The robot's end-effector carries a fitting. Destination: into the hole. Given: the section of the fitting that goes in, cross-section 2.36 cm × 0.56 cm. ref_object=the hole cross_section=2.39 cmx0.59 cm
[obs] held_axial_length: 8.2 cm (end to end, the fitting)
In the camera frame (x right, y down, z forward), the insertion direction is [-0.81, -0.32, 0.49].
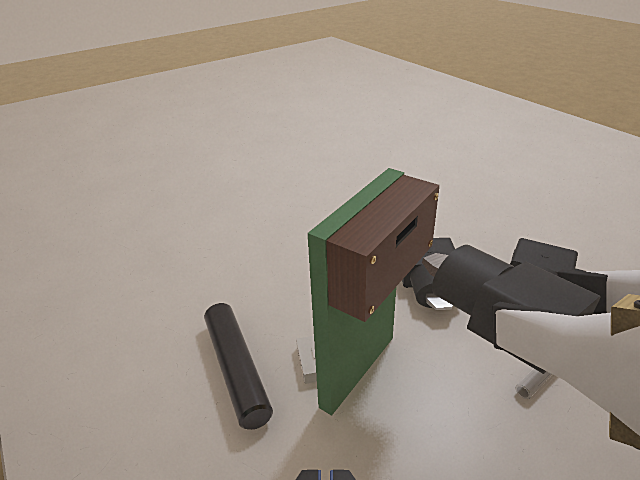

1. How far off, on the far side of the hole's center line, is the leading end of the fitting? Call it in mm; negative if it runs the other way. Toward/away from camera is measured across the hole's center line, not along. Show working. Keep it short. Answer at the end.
Tip at (428, 257), hole at (407, 231)
Gap along the axis ≈ 16.5 mm
Pushed straight in, it lands at (402, 248)
Its miss has a component of 1.8 px further from the camera
Scale that way ≈ 0.61 px/mm
Offset = 1.8 / 0.61 = 3.0 mm
Final answer: 3.0

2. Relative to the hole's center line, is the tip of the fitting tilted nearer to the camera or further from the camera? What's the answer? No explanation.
Further

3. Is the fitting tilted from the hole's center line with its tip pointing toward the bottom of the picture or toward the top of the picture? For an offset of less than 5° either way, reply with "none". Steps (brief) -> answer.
Tip at (428, 257)
50 mm back along its center line: (510, 300)
If it were straight, that would be at (518, 290)
The difference has a component of 11.5 px toward the bottom of the picture
At about 1.96 px/mm, that's 11.5 / 1.96 = 5.9 mm
Its rear end leans asin(5.9 / 50) = 7° that way, so its tip points toward the top of the picture
Final answer: Up

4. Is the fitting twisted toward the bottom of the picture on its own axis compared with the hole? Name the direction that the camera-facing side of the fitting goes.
No

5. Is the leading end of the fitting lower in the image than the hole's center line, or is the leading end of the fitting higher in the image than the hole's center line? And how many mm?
Lower, 9.9 mm

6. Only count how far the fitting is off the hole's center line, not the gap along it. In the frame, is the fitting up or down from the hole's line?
It's down from the line in the frame.

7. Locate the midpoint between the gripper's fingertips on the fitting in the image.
(530, 305)

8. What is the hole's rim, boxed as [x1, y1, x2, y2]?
[396, 217, 417, 246]

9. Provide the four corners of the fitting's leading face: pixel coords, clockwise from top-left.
(423, 257), (435, 253), (434, 257), (421, 262)

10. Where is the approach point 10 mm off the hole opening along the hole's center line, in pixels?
(422, 237)

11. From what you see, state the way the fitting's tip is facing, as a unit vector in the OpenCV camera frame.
[-0.69, -0.41, 0.60]

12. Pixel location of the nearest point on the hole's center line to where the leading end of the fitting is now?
(433, 240)
